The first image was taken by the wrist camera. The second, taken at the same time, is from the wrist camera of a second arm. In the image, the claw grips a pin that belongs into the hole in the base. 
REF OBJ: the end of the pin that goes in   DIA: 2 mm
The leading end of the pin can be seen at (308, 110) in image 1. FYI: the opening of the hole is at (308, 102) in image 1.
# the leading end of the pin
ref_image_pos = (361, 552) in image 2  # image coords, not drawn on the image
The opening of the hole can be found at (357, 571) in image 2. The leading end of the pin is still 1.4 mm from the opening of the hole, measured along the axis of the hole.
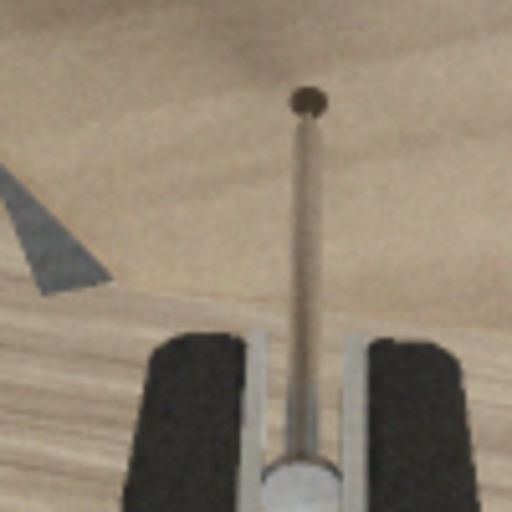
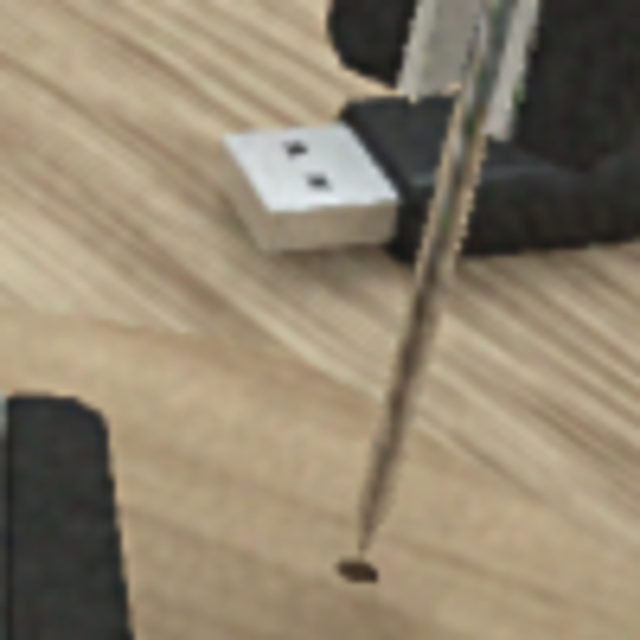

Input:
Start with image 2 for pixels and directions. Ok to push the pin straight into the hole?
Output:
Yes. It's lined up and straight, so slide it straight in.
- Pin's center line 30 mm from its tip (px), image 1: (303, 394)
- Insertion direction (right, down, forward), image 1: [0.01, -0.66, 0.75]
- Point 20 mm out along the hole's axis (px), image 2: (439, 260)
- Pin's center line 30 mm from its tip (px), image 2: (485, 63)
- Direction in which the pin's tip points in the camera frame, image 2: [-0.14, 0.83, 0.54]
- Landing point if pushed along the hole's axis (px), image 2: (356, 572)
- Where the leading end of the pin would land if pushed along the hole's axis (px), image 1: (308, 100)
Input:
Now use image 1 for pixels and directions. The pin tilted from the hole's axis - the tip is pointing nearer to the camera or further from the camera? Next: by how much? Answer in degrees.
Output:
0 deg
